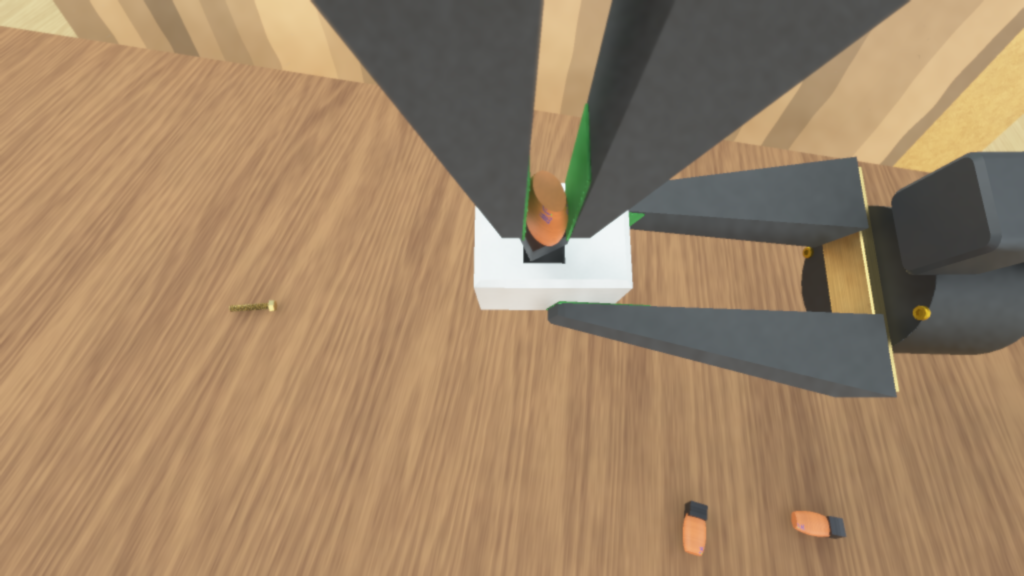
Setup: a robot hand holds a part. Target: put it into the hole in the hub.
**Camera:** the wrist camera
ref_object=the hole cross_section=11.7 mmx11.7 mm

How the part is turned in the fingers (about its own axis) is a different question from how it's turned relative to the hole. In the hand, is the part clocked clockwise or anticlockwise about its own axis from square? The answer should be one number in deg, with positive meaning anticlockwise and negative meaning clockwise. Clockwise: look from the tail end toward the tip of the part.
+26.1
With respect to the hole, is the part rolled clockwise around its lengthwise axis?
no
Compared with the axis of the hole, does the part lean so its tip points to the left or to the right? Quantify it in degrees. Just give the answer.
left, 0.4°
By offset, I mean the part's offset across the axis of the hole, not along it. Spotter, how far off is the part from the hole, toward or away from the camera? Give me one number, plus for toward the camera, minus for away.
+0.8 mm
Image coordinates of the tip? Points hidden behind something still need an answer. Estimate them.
[540, 235]
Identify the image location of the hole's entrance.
[543, 243]
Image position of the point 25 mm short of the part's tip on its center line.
[548, 197]
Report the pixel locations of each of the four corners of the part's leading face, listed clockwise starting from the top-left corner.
[514, 227], [548, 211], [565, 244], [531, 260]
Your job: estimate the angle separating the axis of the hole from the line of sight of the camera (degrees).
18.3°
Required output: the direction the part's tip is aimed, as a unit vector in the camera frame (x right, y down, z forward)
[-0.01, 0.22, 0.98]
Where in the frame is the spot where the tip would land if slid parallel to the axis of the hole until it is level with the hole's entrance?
[538, 244]
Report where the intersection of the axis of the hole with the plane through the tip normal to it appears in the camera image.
[545, 234]
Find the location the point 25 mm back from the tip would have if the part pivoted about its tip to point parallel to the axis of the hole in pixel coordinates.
[547, 197]
